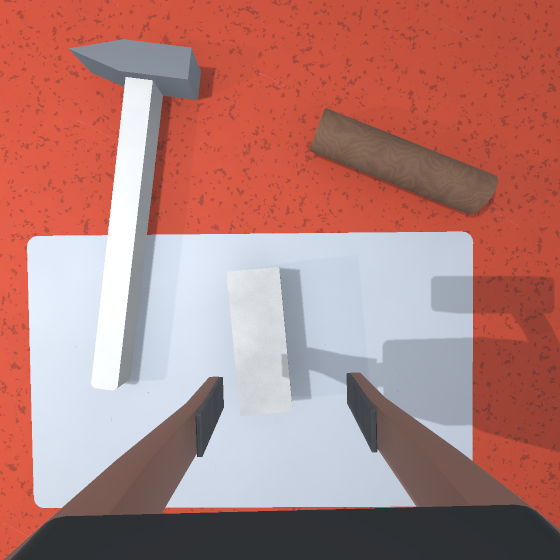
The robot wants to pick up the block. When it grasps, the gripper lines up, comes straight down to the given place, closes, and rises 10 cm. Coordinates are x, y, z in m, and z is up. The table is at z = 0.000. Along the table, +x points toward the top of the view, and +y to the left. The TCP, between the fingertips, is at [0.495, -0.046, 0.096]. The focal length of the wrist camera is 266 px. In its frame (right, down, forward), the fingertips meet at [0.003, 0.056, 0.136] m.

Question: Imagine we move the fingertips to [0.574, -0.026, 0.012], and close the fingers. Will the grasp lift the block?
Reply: No

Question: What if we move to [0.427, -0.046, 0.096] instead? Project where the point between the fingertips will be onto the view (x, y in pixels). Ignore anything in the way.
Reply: [285, 519]

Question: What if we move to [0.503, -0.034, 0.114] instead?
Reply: [258, 388]

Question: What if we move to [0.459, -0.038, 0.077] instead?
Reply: [271, 435]

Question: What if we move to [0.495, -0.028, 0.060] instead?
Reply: [257, 366]

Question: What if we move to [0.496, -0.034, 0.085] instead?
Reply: [263, 379]

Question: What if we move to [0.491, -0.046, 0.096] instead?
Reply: [285, 397]

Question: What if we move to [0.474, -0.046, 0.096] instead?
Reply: [285, 429]

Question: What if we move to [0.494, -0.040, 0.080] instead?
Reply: [274, 379]
